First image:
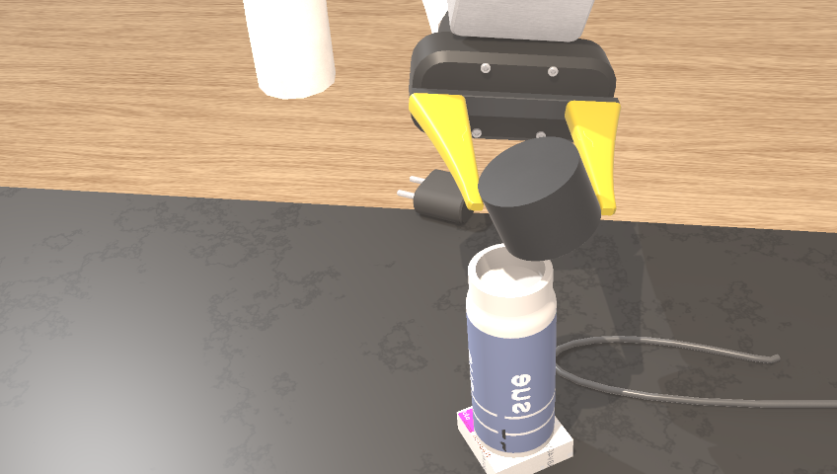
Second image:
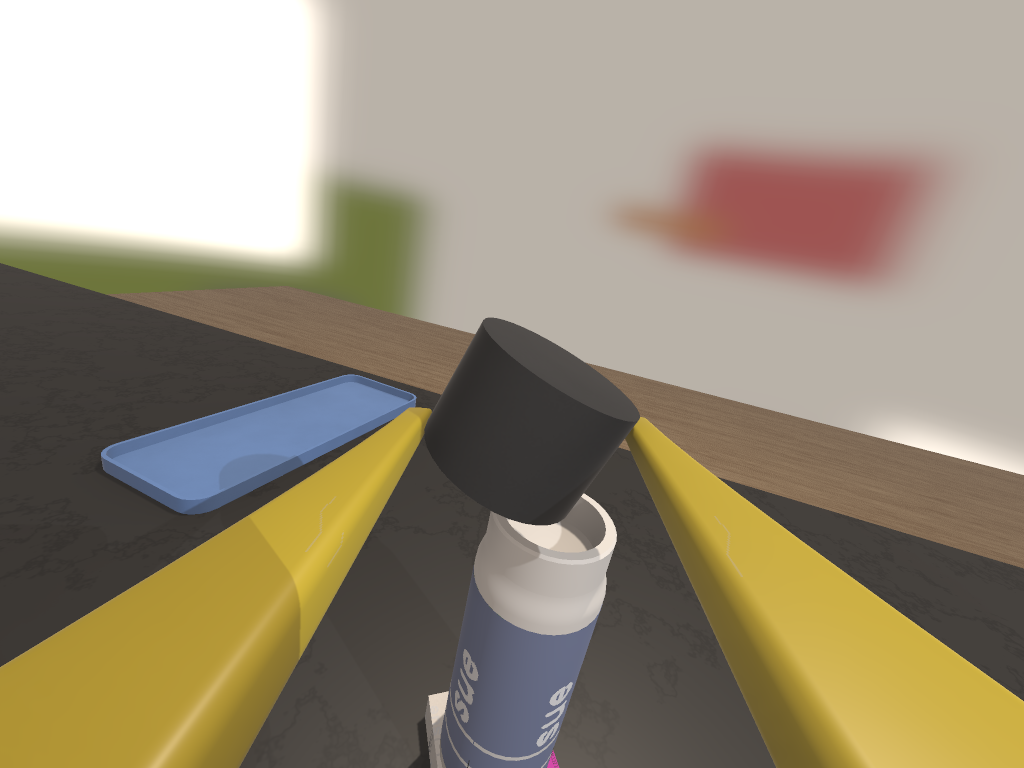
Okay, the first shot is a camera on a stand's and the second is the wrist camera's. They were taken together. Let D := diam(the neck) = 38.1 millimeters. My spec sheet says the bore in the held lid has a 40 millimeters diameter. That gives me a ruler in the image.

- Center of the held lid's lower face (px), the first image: (551, 225)
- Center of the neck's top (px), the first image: (510, 268)
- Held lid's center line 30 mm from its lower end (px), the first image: (528, 173)
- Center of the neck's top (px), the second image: (554, 514)
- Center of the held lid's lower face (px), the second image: (499, 461)
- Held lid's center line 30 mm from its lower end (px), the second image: (558, 371)
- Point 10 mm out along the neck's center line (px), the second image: (561, 486)
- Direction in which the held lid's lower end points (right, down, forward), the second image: [-0.50, 0.81, 0.30]
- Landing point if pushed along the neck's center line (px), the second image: (489, 514)
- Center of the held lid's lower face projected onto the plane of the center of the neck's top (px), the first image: (551, 256)
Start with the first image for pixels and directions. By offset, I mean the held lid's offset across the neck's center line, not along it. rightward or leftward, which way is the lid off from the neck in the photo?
rightward
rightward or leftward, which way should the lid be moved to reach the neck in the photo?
leftward
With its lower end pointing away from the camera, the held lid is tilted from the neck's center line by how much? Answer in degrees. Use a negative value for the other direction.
3
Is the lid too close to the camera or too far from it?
Too far
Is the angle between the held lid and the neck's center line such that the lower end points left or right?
Right
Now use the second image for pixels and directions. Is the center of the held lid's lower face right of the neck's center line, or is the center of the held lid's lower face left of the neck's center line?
Left
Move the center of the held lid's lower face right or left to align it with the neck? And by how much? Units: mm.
Right, 18.6 mm
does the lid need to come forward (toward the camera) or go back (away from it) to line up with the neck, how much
back, 8.0 mm
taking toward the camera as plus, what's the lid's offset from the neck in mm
+8.0 mm
